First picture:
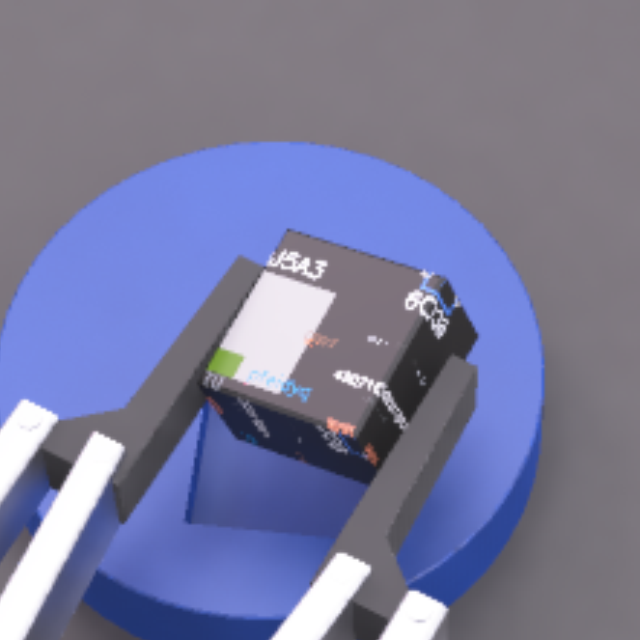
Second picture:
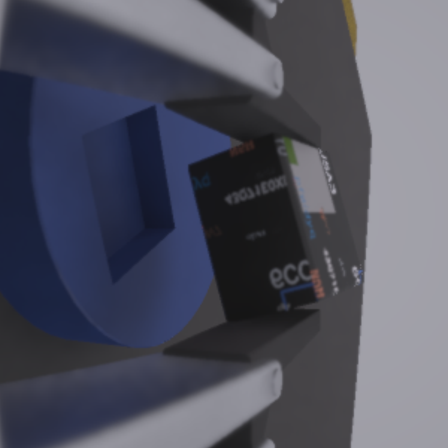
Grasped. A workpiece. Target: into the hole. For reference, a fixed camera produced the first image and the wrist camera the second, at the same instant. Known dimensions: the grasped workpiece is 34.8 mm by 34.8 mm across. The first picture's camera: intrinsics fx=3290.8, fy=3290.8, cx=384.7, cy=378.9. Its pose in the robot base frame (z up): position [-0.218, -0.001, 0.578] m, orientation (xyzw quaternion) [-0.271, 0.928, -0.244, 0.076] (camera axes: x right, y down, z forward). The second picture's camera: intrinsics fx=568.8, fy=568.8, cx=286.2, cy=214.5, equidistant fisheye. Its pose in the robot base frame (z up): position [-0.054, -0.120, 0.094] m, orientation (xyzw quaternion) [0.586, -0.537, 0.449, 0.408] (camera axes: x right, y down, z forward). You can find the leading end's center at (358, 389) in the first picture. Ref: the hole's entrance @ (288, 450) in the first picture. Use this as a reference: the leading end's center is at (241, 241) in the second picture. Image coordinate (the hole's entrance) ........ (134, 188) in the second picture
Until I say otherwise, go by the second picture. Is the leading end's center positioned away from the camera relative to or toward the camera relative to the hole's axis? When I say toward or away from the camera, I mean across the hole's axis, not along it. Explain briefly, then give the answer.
The second picture: leading end at (241, 241), hole at (134, 188)
The first picture: leading end at (358, 389), hole at (288, 450)
Let g be the gap along the axis, d the offset away from the second picture's camera, and s the offset downward in the second picture
s ≈ 12.9 mm
In the second picture it looks 24.8 mm out along the axis: 0.86 g + 0.51 d - 0.03 s = 24.8
In the first picture it looks 13.6 mm across the axis (right is positive): 0.53 d + 0.85 s = 13.6
Solving: g = 26.3 mm, d = 5.0 mm
Answer: Away
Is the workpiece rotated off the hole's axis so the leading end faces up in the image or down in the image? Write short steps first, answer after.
Leading end at (241, 241)
20 mm back along its center line: (317, 217)
If it were straight, that would be at (323, 242)
The difference has a component of 24.5 px up in the image
At about 4.41 px/mm, that's 24.5 / 4.41 = 5.6 mm
Its rear end leans asin(5.6 / 20) = 16° that way, so its leading end points down in the image
Answer: Down
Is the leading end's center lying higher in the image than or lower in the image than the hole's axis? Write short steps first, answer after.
Leading end at (241, 241), hole at (134, 188)
Gap along the axis ≈ 26.3 mm
Pushed straight in, it lands at (144, 239)
Its miss has a component of 51.6 px down in the image
Scale that way ≈ 3.99 px/mm
Offset = 51.6 / 3.99 = 12.9 mm
Answer: Lower
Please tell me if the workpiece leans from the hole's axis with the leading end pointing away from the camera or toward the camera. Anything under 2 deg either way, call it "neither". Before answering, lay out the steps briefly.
If it were straight, the workpiece would be seen about 70° from end-on
It's seen about 64° from end-on
Its rear end leans 70 - 64 = 6° toward the camera, so its leading end points away from the camera
Answer: Away
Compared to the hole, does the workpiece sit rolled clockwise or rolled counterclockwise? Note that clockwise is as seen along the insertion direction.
Clockwise
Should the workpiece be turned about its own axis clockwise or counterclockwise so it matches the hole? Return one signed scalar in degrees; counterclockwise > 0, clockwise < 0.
22
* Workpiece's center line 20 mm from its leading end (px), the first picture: (323, 334)
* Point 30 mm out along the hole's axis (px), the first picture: (283, 373)
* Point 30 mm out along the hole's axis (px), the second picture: (248, 185)
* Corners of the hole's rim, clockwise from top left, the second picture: (81, 135), (155, 104), (175, 228), (113, 285)
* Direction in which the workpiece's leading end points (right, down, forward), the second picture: [-0.89, 0.28, 0.36]
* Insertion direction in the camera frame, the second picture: [-0.96, 0.00, 0.26]
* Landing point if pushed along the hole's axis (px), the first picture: (360, 457)
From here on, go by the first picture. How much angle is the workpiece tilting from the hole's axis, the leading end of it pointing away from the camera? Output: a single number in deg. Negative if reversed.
-3
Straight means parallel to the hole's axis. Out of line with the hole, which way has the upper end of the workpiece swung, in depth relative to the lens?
Away from the lens
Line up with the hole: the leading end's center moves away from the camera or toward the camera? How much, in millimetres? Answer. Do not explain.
Away, 2.2 mm
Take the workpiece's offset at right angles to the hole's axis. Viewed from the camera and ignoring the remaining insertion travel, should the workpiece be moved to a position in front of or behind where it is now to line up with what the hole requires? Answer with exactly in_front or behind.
behind
